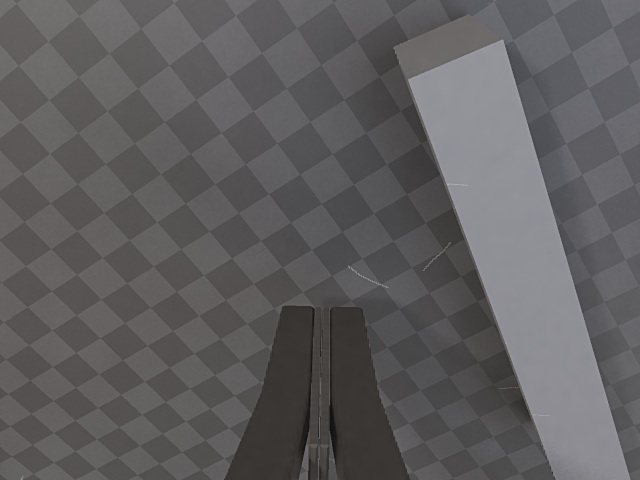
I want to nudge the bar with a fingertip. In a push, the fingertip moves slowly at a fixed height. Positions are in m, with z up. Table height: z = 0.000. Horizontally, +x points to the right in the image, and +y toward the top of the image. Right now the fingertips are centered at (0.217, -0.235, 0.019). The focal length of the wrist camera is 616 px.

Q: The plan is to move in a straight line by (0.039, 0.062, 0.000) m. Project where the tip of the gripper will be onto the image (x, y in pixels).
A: (525, 58)

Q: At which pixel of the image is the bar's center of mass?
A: (522, 285)

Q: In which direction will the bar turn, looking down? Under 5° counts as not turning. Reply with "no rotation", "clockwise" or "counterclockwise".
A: clockwise
